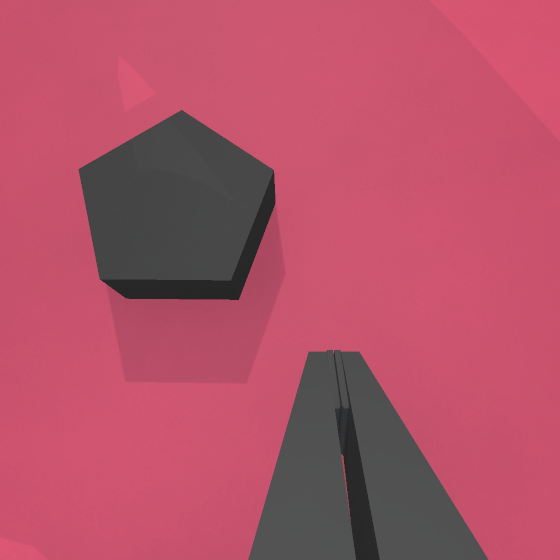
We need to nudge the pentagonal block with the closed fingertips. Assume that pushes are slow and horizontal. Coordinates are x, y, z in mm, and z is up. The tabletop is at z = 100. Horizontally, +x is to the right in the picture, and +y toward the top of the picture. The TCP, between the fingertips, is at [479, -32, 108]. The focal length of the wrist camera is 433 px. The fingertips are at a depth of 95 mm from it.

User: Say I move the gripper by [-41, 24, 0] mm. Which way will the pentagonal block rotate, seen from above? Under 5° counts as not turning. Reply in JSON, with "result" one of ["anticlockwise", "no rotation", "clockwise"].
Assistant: {"result": "clockwise"}

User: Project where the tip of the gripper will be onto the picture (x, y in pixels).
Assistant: [156, 272]
